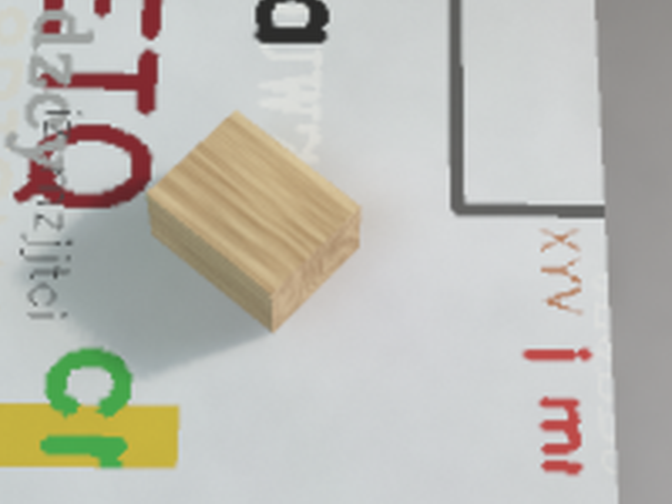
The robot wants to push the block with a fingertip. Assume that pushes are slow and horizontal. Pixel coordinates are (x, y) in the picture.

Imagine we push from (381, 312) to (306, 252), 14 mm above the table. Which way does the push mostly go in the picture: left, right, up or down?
left

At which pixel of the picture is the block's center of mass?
(254, 220)

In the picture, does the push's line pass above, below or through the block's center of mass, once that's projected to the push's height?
Through it

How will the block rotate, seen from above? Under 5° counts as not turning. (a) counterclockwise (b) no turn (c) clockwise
b
